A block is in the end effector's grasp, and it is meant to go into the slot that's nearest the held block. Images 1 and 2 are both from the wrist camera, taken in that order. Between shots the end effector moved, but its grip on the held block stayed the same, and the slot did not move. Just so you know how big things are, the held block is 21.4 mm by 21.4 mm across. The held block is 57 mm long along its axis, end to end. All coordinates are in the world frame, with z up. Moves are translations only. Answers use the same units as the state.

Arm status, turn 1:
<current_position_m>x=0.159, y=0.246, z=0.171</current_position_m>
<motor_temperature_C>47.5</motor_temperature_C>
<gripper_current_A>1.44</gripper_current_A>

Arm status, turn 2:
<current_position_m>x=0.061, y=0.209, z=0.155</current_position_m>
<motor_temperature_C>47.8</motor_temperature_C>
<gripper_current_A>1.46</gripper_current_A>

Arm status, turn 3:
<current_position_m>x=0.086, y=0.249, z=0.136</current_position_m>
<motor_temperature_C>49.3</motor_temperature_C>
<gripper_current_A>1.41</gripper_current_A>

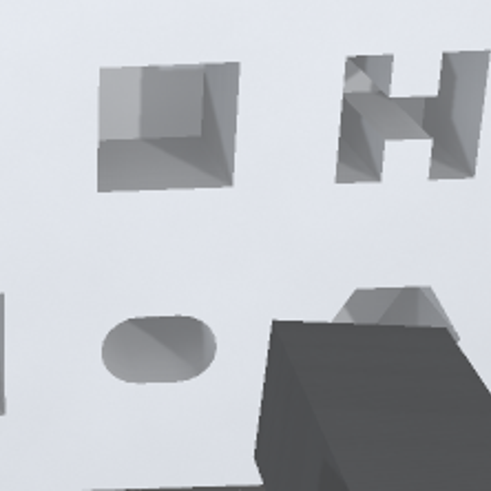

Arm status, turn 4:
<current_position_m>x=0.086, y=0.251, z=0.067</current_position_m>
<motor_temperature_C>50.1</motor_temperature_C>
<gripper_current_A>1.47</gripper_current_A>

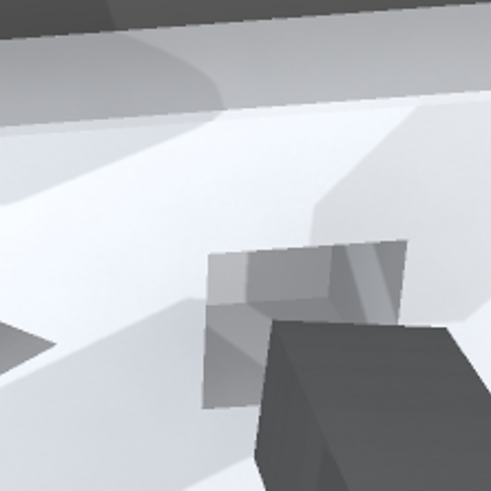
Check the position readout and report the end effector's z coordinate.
0.067
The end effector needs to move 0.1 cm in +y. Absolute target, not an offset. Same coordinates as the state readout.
x=0.086, y=0.252, z=0.067
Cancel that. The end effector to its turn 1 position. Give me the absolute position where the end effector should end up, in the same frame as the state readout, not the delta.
x=0.159, y=0.246, z=0.171
